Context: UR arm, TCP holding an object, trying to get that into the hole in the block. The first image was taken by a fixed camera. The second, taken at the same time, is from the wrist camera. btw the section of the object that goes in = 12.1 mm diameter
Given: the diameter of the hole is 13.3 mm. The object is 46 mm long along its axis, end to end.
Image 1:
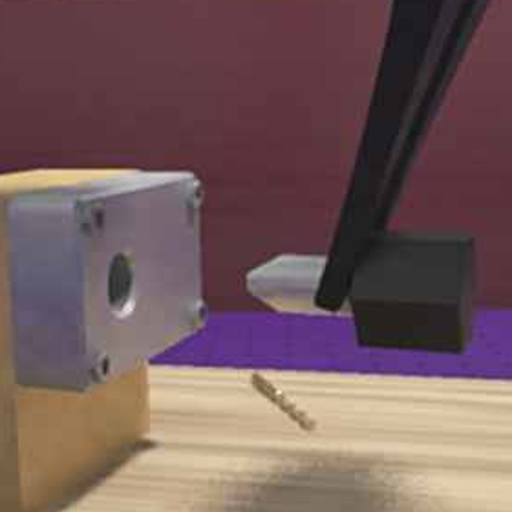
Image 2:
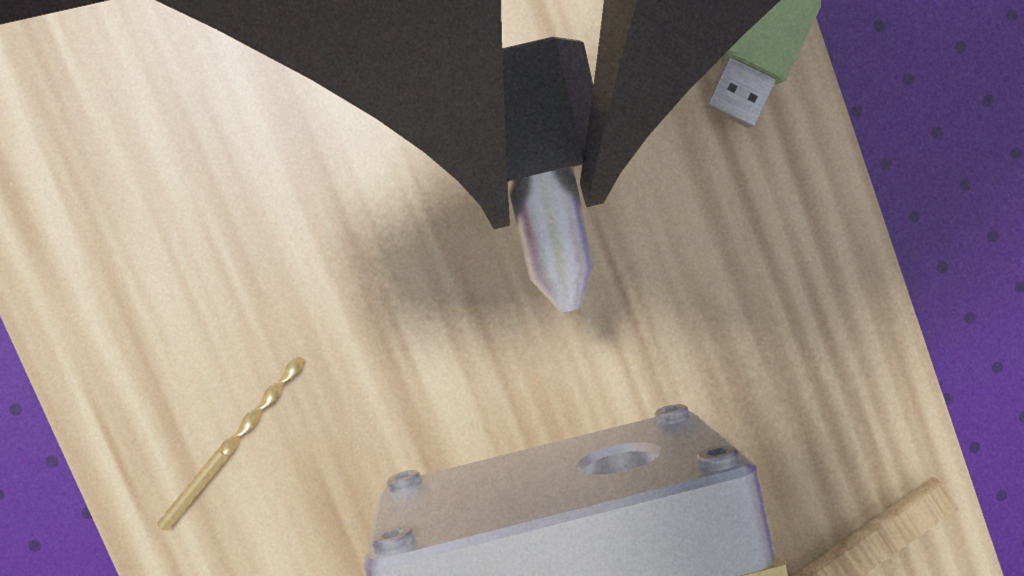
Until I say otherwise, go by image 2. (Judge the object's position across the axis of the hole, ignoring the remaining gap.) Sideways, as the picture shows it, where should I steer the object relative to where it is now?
Further right

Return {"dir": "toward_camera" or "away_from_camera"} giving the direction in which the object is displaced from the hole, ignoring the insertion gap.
{"dir": "toward_camera"}
